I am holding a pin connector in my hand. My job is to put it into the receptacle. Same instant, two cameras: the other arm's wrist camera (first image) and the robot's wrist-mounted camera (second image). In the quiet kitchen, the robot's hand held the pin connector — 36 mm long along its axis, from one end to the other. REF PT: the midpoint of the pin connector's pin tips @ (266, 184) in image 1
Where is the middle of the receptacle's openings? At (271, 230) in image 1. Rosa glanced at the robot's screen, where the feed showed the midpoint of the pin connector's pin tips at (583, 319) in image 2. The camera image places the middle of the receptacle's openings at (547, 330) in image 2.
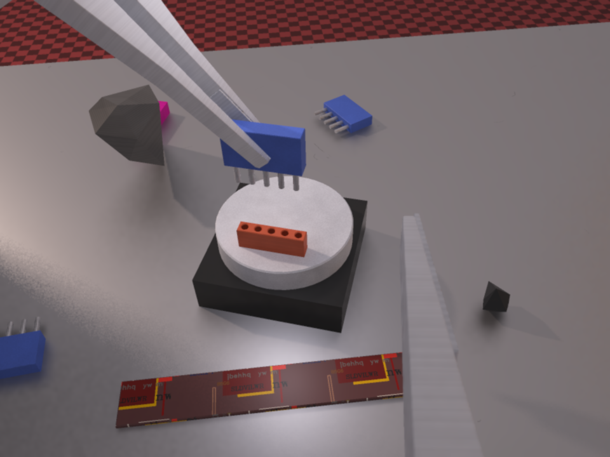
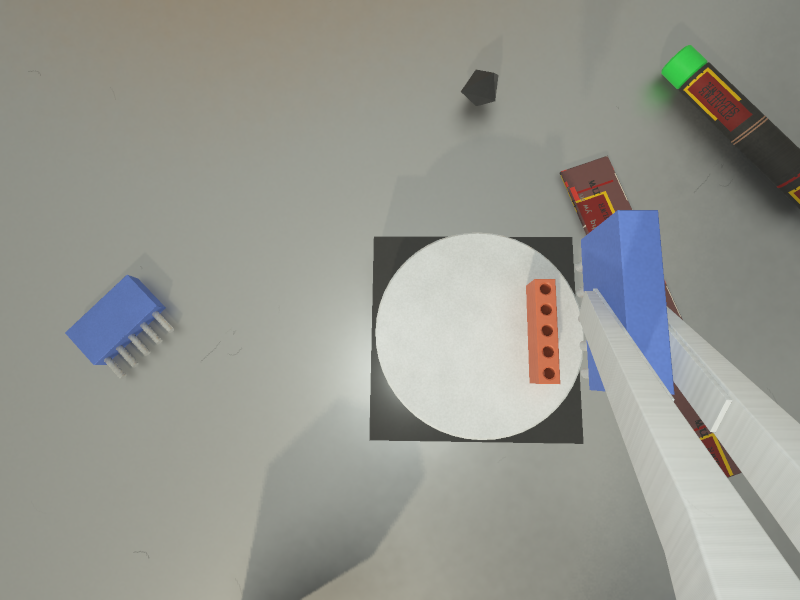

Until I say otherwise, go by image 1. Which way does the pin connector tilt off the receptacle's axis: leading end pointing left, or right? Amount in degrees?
0°

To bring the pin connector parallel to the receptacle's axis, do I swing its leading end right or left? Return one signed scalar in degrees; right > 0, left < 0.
0
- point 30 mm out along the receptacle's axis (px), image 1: (267, 191)
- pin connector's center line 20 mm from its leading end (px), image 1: (264, 154)
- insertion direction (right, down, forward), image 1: [0.02, 0.70, 0.71]
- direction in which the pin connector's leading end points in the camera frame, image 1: [0.02, 0.70, 0.71]
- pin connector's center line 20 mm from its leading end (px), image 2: (613, 309)
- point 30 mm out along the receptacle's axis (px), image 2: (576, 320)
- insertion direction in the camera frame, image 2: [0.03, 0.17, 0.99]
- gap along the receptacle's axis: 35 mm
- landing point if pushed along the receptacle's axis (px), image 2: (548, 330)
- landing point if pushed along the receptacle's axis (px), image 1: (271, 230)
